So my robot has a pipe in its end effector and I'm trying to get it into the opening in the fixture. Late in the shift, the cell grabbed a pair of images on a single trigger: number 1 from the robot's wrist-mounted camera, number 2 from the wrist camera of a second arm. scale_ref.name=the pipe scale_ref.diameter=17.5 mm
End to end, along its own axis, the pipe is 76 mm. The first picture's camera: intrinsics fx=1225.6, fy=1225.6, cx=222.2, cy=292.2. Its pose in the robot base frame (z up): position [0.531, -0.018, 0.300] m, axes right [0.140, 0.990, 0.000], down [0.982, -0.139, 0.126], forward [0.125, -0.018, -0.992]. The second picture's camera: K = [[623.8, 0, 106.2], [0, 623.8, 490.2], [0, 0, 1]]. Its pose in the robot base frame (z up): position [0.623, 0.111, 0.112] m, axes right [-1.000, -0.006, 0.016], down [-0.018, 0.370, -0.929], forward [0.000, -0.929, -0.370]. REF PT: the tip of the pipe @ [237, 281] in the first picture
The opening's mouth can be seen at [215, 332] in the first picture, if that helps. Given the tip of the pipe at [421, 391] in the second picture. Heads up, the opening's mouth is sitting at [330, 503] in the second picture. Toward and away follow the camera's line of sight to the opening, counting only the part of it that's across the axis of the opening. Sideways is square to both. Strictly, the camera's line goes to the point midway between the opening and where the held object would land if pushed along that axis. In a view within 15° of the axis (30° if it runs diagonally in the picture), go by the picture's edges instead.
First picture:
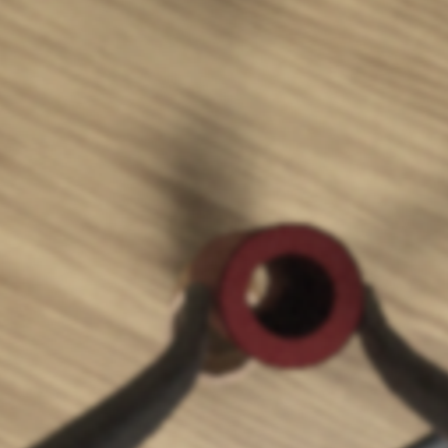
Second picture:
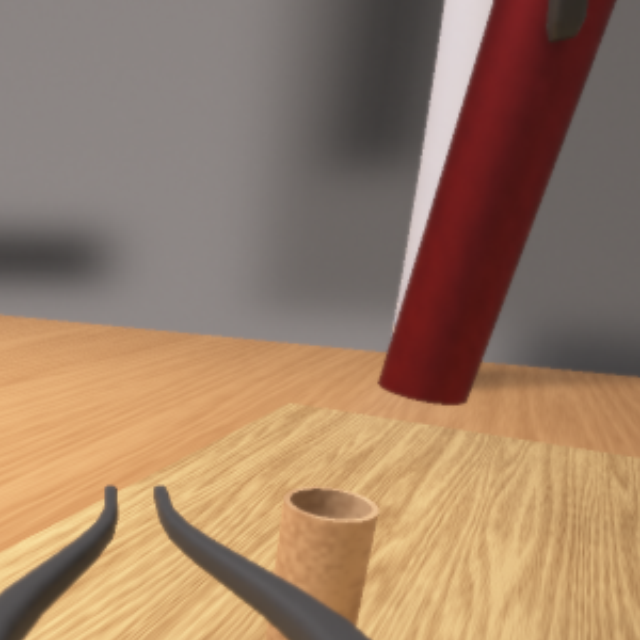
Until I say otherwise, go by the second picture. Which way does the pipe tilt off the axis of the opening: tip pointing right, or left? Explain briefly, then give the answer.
Tip at [421, 391]
50 mm back along its center line: [513, 117]
If it were straight, that would be at [477, 119]
The difference has a component of 35.1 px right
At about 6.43 px/mm, that's 35.1 / 6.43 = 5.5 mm
Its rear end leans asin(5.5 / 50) = 6° that way, so its tip points left
So: Left

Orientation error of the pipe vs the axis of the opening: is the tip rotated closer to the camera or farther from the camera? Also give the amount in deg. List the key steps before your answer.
If it were straight, the pipe would be seen about 79° from end-on
It's seen about 77° from end-on
Its rear end leans 79 - 77 = 2° closer to the camera, so its tip points farther from the camera
So: 2° farther

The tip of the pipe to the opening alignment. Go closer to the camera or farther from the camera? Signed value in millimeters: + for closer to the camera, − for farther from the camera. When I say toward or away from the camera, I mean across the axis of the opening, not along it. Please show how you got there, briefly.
Tip at [421, 391], opening at [330, 503]
Gap along the axis ≈ 28.4 mm
Pushed straight in, it lands at [396, 514]
Its miss has a component of 0.0 px closer to the camera
Scale that way ≈ 1.55 px/mm
Offset = 0.0 / 1.55 = 0.0 mm
So: 0.0
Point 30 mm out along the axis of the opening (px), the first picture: [214, 358]
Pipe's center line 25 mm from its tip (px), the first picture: [250, 284]
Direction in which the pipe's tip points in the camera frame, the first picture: [-0.07, -0.03, 1.00]
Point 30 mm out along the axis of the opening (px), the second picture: [350, 377]
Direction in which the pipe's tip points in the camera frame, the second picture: [-0.10, 0.89, 0.45]
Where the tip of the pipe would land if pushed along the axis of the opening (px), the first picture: [235, 264]
